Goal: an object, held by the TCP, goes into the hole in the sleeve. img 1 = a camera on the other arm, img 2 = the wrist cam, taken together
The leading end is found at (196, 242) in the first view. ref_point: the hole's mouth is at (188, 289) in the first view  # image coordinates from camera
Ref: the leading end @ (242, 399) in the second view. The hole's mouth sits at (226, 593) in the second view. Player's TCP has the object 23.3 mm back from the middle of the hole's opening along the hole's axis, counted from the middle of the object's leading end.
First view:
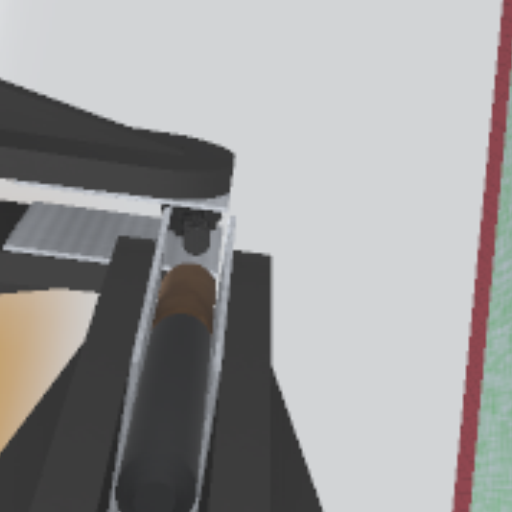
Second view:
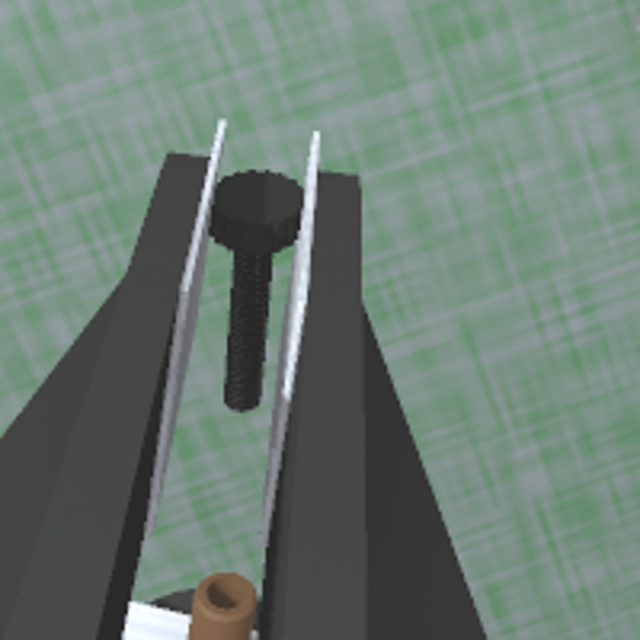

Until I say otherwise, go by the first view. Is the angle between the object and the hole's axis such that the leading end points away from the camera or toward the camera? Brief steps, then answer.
Leading end at (196, 242)
20 mm back along its center line: (192, 209)
If it were straight, that would be at (202, 202)
The difference has a component of 8.8 px away from the camera
At about 6.43 px/mm, that's 8.8 / 6.43 = 1.4 mm
Its rear end leans asin(1.4 / 20) = 4° that way, so its leading end points toward the camera
So: Toward
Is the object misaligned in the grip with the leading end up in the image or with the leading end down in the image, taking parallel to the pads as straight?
Up
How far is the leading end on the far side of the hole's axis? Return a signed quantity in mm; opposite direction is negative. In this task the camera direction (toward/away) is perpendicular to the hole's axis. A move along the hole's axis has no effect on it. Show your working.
The first view: leading end at (196, 242), hole at (188, 289)
The second view: leading end at (242, 399), hole at (226, 593)
Let g be the gap along the axis, d the offset away from the first view's camera, and s the offset to the right in the first view
s ≈ 0.1 mm
In the first view it looks 6.3 mm out along the axis: 0.33 g - 0.94 d = 6.3
In the second view it looks 17.2 mm out along the axis: 0.74 g - 0.02 d + 0.67 s = 17.2
Solving: g = 23.2 mm, d = 1.4 mm
So: 1.4
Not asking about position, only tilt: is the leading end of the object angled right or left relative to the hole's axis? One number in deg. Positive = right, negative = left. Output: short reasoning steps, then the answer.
Leading end at (196, 242)
20 mm back along its center line: (192, 209)
If it were straight, that would be at (202, 202)
The difference has a component of 8.7 px left
At about 6.5 px/mm, that's 8.7 / 6.5 = 1.3 mm
Its rear end leans asin(1.3 / 20) = 4° that way, so its leading end points right
So: 4
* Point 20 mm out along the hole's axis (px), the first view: (196, 238)
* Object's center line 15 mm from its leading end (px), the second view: (252, 274)
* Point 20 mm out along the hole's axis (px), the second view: (252, 429)
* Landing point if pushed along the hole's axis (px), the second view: (212, 591)
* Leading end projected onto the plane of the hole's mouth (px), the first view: (187, 301)
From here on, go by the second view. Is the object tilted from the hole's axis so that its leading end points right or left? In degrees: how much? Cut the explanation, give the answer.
Right, 4°
